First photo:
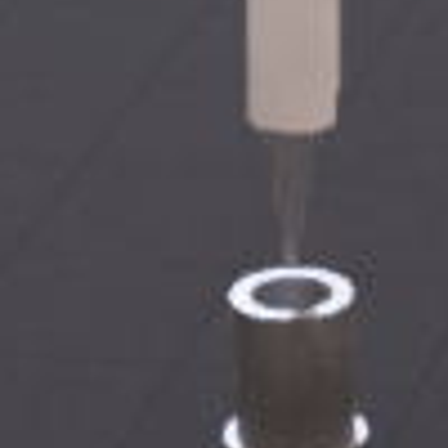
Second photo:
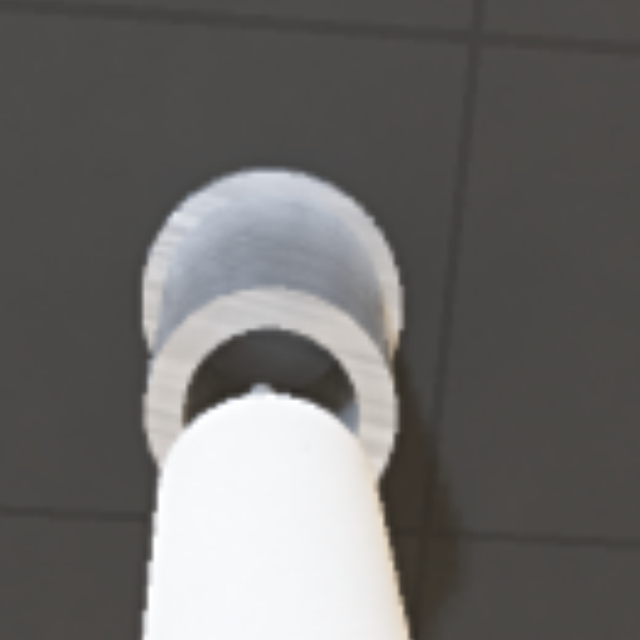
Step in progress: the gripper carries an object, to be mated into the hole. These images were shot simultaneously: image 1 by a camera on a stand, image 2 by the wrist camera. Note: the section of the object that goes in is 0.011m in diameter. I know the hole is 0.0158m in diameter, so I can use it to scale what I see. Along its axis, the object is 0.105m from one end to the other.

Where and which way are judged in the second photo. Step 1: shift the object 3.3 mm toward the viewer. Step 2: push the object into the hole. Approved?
Not yet. That move goes the wrong way. Swing the object's tail end 5 degrees away from the viewer, pivoting on its tip. Move the object 3.3 mm away from the viewer. Then slide it straight in.

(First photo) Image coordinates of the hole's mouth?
[291, 293]

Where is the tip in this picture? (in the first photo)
[290, 266]

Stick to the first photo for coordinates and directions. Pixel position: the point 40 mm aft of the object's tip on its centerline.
[293, 58]

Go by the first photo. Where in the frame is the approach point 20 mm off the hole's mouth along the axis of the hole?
[288, 193]

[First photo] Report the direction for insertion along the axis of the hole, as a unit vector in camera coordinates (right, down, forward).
[0.01, 0.93, 0.38]

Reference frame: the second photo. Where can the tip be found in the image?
[261, 398]

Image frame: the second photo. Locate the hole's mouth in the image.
[271, 418]

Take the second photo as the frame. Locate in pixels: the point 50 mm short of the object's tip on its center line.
[274, 619]

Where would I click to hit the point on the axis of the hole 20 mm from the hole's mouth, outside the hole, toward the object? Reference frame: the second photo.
[270, 511]

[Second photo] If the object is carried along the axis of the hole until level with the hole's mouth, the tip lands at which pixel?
[262, 381]

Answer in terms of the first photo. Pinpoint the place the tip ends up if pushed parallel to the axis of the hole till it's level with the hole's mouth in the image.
[291, 285]
